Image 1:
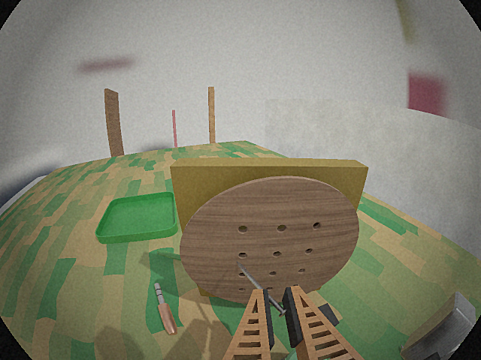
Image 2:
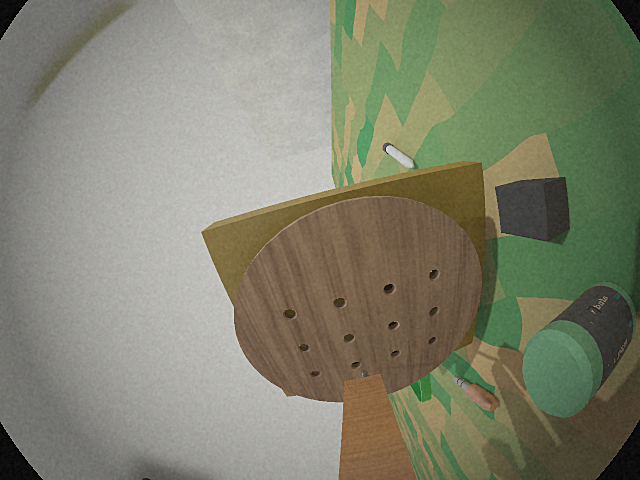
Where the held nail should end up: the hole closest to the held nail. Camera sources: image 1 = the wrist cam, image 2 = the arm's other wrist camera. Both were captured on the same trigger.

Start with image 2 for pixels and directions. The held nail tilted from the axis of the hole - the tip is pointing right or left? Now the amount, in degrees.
0°
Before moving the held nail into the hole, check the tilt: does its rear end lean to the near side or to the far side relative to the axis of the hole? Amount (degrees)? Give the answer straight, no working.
32° to the near side
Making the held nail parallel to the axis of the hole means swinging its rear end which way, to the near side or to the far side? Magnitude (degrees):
32° to the far side
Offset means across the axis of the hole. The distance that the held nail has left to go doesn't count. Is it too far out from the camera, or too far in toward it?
Too far out from the camera, 3.8 mm.
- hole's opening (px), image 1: (242, 255)
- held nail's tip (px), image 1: (236, 261)
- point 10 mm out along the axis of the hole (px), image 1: (242, 268)
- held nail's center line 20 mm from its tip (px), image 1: (255, 282)
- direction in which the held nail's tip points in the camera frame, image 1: [-0.53, -0.30, 0.79]
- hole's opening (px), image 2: (356, 365)
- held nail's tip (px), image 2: (363, 370)
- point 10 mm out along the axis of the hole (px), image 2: (359, 379)
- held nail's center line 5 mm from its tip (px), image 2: (364, 373)
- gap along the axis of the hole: 1.9 mm
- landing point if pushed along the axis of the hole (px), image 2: (363, 367)
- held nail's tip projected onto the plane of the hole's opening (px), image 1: (236, 259)
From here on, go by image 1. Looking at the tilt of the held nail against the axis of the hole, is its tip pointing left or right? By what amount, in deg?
32° left
